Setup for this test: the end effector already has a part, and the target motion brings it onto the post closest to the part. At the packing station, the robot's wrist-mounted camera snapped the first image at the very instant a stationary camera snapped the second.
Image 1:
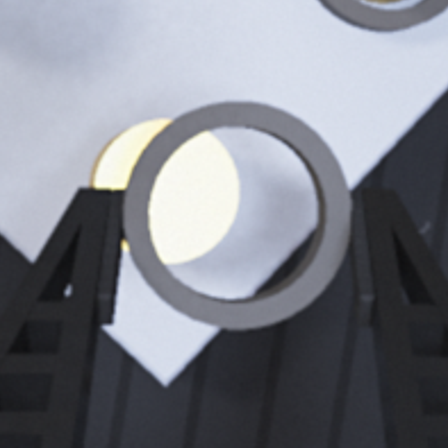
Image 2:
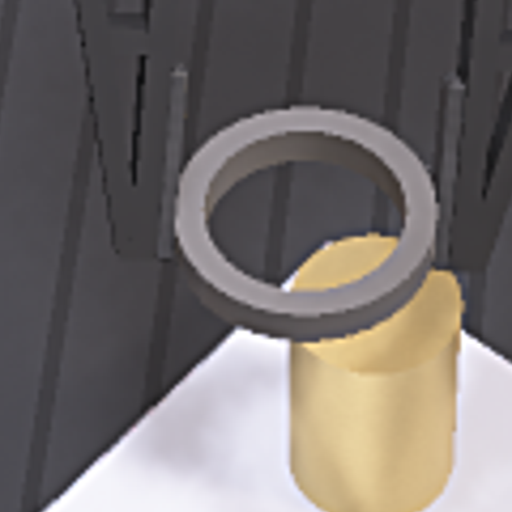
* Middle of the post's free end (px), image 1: (167, 191)
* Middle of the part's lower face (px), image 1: (233, 213)
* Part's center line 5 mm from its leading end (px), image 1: (238, 214)
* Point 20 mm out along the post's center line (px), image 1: (181, 196)
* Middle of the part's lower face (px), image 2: (304, 239)
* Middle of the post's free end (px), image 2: (374, 304)
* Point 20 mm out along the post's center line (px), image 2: (377, 202)
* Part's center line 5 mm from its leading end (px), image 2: (305, 213)
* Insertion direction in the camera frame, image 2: [0.05, 0.62, 0.78]
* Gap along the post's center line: 10.1 mm
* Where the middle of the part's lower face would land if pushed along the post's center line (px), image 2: (304, 289)
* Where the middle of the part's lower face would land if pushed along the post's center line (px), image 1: (223, 209)
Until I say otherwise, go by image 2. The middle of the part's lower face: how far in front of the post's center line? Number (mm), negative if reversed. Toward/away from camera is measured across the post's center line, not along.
-1.9
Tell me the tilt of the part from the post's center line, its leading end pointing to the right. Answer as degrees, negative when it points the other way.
0
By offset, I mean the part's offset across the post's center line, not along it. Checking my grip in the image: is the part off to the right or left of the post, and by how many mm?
Left, 8.3 mm
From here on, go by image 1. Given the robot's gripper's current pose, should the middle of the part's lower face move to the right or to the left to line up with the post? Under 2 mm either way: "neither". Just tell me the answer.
Left
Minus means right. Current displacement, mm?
-8.1 mm
